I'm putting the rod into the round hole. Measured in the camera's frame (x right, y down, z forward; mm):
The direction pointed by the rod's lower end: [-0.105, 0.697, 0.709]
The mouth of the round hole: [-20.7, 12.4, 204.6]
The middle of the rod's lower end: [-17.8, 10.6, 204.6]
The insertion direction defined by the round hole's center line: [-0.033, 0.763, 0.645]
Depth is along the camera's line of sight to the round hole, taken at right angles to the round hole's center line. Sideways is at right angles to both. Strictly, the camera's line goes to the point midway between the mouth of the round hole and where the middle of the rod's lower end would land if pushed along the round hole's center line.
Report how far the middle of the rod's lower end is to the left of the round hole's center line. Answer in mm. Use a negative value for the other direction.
-2.9
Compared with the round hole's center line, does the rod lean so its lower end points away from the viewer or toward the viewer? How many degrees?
6° away
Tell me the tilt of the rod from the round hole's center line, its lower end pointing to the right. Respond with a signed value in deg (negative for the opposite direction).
-4
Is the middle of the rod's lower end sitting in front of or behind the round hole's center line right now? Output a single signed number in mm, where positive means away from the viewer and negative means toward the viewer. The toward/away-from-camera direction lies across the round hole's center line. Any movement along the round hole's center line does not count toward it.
0.9
